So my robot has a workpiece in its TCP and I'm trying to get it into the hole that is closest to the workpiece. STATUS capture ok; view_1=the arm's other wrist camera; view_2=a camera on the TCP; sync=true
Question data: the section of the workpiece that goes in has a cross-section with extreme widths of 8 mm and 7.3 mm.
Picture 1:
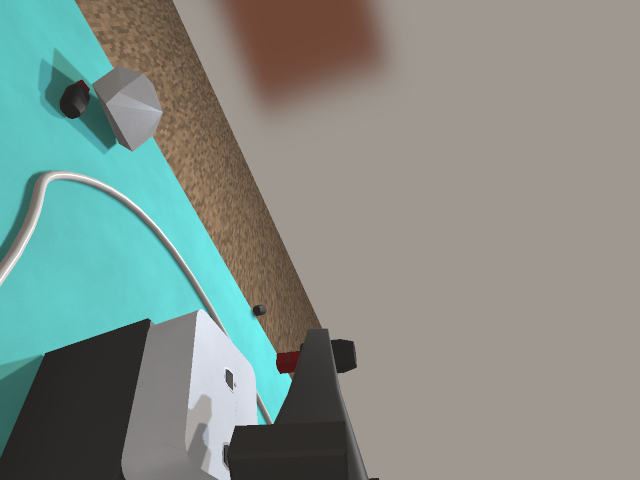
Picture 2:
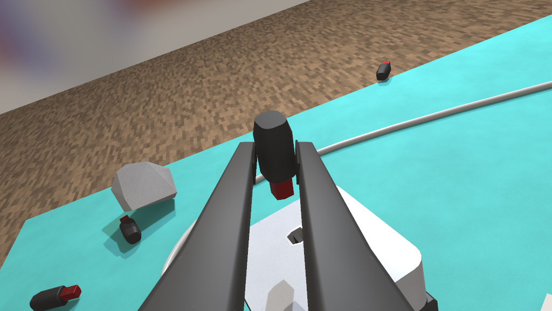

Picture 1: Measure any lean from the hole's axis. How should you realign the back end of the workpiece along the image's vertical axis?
Tilt it up

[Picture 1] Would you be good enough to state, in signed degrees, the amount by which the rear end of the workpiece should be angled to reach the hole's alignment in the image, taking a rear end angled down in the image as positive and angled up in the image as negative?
-11°
